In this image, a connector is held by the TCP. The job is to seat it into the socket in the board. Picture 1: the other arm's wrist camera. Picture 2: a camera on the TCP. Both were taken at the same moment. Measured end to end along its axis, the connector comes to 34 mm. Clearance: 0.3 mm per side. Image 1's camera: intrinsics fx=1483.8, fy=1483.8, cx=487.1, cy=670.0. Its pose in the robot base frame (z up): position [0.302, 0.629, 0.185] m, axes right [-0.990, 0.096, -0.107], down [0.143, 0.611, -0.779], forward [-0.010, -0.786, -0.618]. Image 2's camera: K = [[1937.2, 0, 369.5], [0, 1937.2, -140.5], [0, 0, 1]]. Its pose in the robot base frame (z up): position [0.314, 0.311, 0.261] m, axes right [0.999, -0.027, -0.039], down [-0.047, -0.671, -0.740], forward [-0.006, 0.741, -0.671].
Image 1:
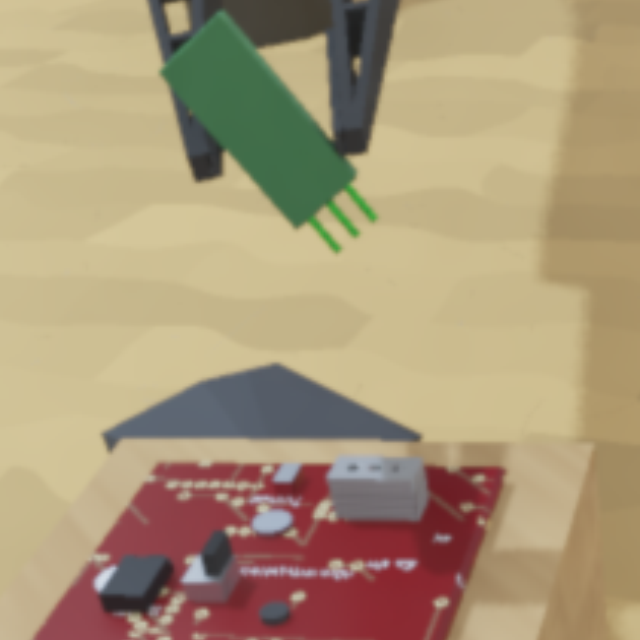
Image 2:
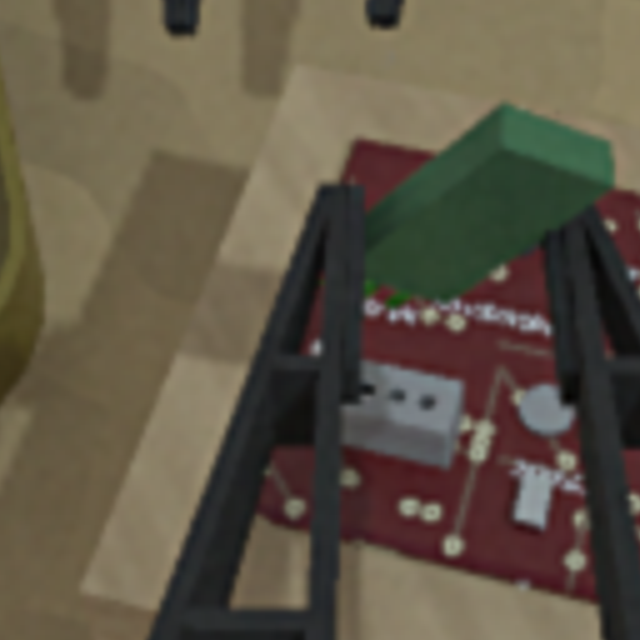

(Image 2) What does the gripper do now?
Tilt the connector's back end 32 degrees left and 12 degrees away from the camera, pivoting on its leading end. Twist it 15 degrees clockwise, as seen from its back end. Move the connector 3.1 mm right and 9.4 mm away from the camera. Then guide it straight in.
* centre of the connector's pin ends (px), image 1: x=357, y=236
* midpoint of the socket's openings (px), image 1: x=374, y=467
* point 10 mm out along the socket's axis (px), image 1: x=364, y=409
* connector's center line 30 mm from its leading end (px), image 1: x=209, y=63
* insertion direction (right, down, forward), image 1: [0.11, 0.78, 0.62]
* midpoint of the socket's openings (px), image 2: x=396, y=394
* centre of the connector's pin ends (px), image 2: x=360, y=294
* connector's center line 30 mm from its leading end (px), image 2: x=535, y=162
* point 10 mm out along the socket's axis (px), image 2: x=393, y=343
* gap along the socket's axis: 32.6 mm
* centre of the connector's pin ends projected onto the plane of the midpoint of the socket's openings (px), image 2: x=373, y=472
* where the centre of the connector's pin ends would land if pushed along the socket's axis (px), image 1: x=390, y=434
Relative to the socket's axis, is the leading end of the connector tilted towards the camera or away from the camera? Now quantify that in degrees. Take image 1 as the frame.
towards, 12 degrees
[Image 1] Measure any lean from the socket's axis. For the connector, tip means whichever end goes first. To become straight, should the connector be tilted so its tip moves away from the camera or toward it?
It should be tilted so its tip moves away from the camera.
